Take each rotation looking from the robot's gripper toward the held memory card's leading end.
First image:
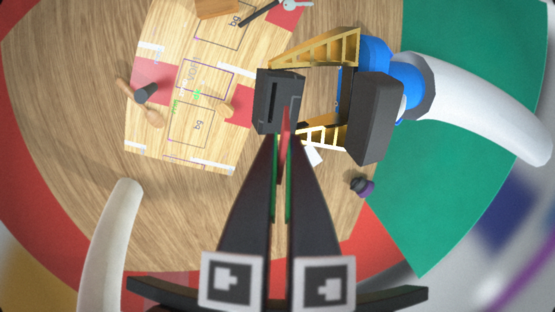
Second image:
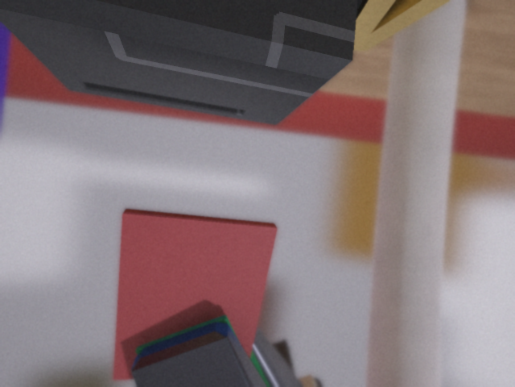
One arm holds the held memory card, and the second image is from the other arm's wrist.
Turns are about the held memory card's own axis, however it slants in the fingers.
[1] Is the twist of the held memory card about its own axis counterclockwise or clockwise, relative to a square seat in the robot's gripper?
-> Clockwise
